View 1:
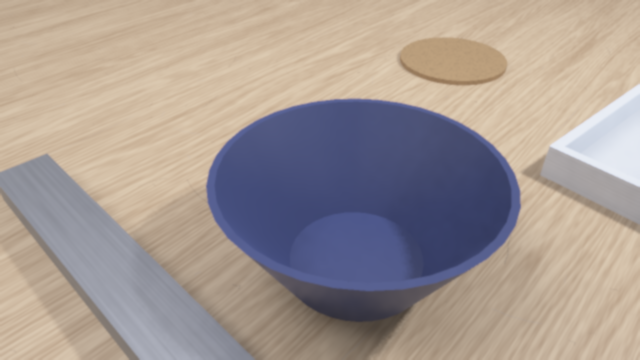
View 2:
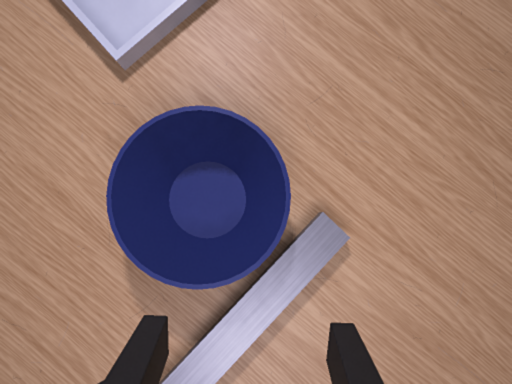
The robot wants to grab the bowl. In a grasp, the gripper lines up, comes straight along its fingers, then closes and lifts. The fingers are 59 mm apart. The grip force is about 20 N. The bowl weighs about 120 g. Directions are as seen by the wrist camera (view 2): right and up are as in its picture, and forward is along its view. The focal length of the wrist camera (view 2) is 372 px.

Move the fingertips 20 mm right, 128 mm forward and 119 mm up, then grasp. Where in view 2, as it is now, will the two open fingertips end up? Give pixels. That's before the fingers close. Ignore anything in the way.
(238, 98) and (321, 102)

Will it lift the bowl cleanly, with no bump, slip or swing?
No.

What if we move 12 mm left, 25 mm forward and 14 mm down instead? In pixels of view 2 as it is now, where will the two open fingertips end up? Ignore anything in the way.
(155, 345) and (290, 351)

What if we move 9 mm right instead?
(191, 335) and (351, 342)
